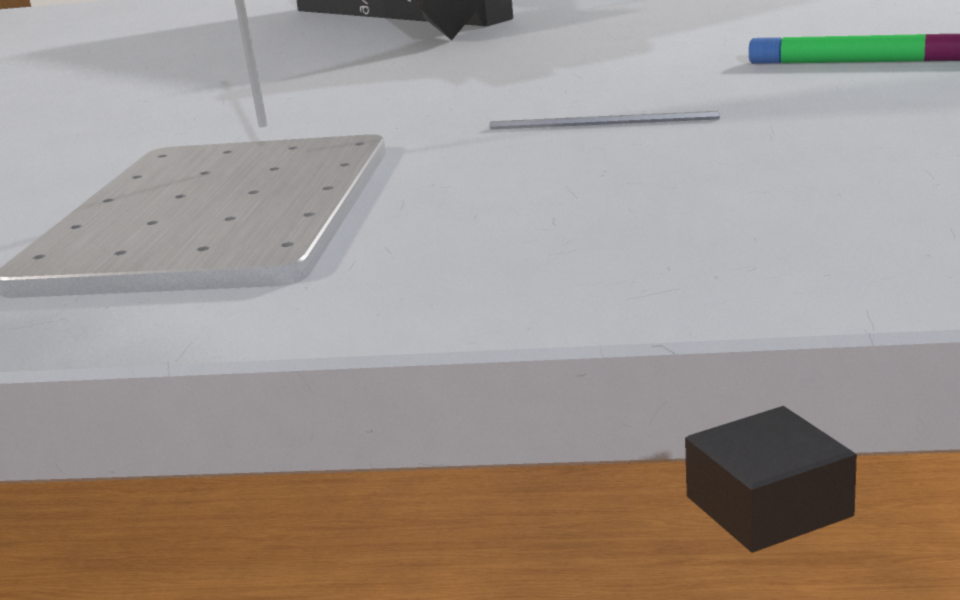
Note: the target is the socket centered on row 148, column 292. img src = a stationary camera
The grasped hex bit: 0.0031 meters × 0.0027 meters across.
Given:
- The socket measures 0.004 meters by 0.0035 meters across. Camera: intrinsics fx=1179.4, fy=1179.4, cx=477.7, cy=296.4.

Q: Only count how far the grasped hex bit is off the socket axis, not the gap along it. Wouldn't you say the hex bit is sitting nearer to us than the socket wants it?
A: Yes
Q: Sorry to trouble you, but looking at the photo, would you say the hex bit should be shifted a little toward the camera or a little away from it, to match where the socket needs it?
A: away
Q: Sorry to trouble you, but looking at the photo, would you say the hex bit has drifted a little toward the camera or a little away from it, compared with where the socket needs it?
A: toward
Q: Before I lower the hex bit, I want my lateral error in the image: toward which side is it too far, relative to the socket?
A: The left.
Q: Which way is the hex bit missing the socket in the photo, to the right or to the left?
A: It's missing it to the left.
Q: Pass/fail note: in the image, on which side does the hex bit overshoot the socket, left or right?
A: Left
